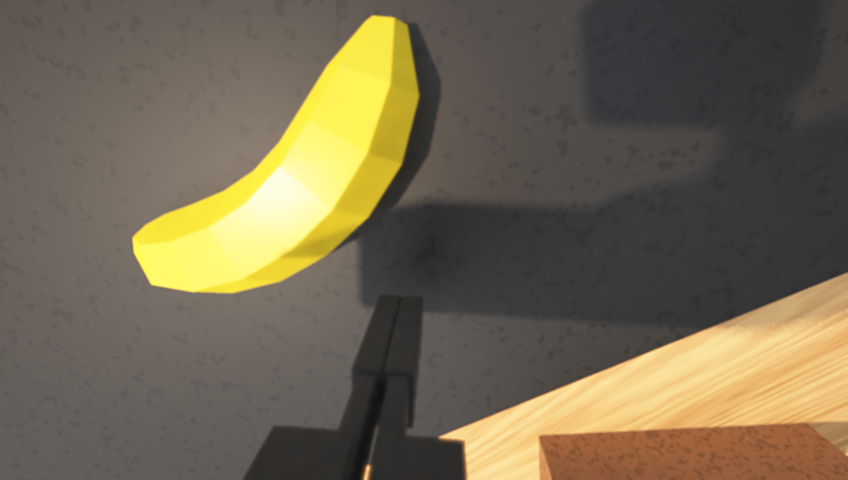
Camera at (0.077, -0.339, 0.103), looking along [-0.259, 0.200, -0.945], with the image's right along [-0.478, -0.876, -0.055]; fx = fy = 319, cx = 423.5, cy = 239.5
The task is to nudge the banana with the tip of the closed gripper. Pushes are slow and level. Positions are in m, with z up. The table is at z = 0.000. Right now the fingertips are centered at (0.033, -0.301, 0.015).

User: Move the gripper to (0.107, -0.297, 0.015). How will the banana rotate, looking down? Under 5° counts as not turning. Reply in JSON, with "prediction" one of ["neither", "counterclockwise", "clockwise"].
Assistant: {"prediction": "counterclockwise"}
